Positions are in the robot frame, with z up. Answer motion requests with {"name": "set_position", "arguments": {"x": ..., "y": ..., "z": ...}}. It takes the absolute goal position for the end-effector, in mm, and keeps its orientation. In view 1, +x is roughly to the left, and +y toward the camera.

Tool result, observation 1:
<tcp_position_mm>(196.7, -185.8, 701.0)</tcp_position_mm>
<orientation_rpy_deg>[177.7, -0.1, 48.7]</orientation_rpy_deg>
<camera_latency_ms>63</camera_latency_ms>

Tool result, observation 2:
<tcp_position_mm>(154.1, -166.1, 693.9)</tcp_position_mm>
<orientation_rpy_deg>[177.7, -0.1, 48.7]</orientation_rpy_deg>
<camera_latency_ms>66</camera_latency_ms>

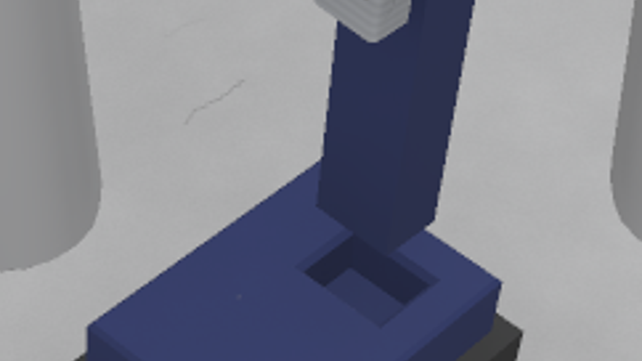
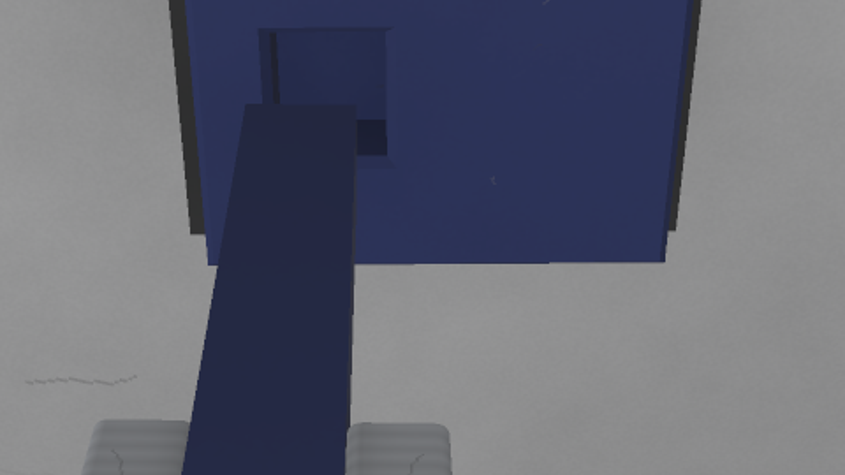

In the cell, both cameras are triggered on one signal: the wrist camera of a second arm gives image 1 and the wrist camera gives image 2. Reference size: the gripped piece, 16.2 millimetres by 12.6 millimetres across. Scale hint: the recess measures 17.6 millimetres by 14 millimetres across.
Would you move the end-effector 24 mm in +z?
{"name": "set_position", "arguments": {"x": 154.1, "y": -166.1, "z": 717.9}}

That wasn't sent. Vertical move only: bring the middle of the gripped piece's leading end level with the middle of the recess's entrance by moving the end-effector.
{"name": "set_position", "arguments": {"x": 154.1, "y": -166.1, "z": 682.9}}

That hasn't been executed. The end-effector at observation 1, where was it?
(196.7, -185.8, 701.0)

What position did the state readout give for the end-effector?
(154.1, -166.1, 693.9)
